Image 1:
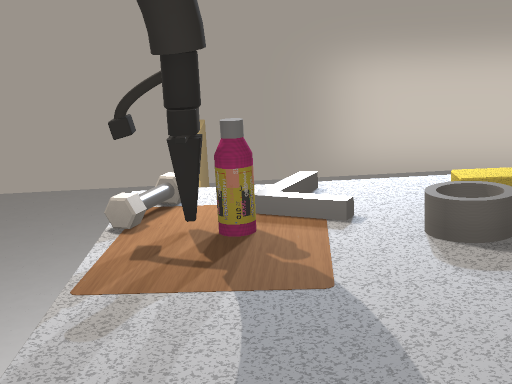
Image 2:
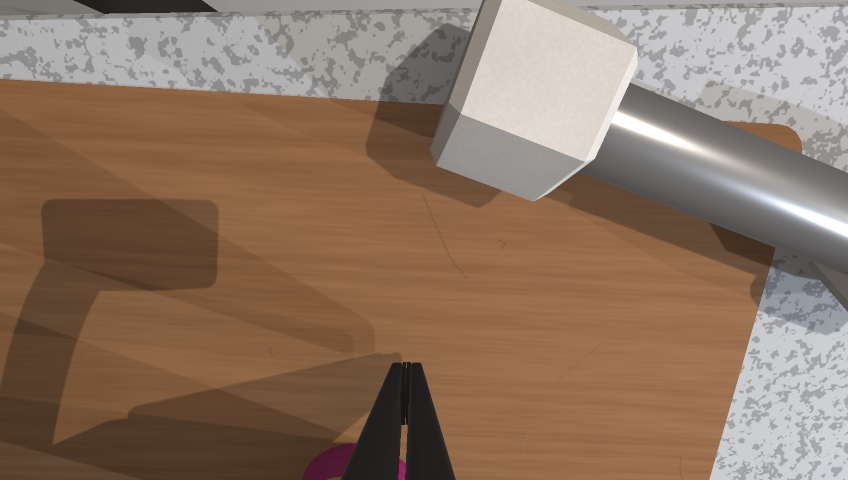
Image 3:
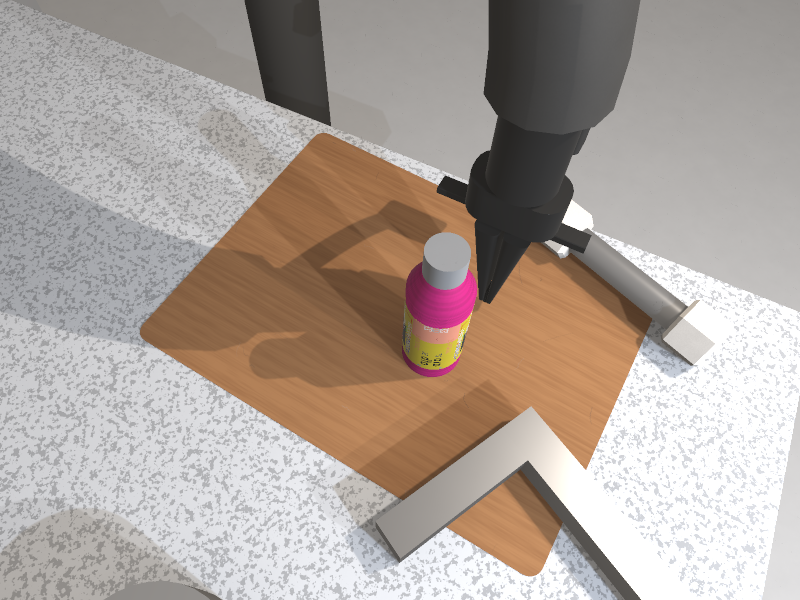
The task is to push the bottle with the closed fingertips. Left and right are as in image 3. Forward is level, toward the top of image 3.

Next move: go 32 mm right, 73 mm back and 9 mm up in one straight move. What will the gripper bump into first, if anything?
Nothing
